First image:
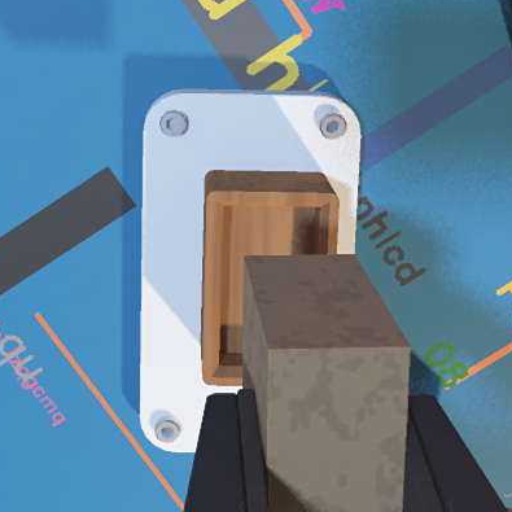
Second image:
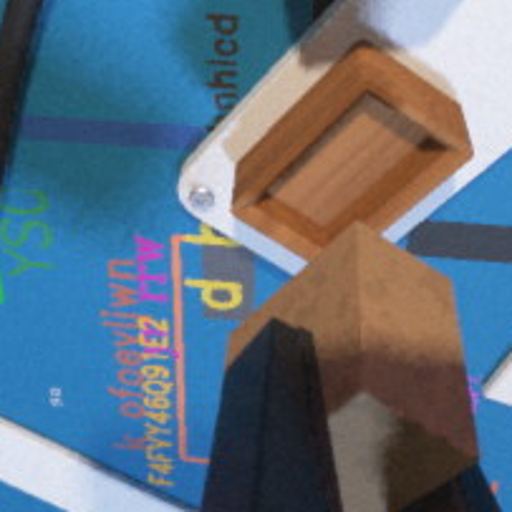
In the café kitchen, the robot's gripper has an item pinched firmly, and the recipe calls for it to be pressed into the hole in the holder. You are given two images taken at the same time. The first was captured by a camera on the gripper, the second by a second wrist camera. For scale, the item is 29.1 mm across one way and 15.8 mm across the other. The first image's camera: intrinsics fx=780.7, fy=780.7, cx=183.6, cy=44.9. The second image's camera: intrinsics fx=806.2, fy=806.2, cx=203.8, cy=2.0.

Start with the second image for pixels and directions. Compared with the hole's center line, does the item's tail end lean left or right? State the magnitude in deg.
Left, 1°
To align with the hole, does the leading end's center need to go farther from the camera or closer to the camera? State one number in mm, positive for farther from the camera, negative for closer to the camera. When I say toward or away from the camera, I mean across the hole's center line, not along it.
-1.3
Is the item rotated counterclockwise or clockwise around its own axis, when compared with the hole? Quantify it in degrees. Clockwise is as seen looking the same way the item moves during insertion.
Counterclockwise, 1°
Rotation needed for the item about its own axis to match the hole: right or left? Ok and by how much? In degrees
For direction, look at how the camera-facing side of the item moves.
Right, 1°
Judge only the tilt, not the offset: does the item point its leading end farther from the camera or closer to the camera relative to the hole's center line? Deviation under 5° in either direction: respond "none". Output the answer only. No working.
none
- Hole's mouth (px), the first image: (269, 291)
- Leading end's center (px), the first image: (296, 350)
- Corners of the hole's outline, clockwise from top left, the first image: (224, 208), (321, 209), (313, 371), (219, 370)
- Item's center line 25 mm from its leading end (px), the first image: (336, 468)
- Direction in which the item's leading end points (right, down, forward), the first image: [-0.04, -0.15, 0.99]
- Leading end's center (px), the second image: (334, 306)
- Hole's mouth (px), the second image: (346, 184)
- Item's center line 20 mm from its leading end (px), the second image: (334, 442)
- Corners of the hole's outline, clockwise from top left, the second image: (250, 211), (368, 99), (450, 154), (328, 258)
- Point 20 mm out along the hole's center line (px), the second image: (352, 279)
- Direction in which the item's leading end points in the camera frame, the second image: [0.14, -0.47, 0.87]
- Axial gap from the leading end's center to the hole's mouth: 23.7 mm
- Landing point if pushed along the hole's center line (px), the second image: (330, 190)
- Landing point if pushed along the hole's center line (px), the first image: (276, 276)
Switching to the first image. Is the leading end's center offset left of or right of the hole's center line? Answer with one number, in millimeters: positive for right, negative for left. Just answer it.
+1.8
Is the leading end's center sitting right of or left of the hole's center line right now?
Right
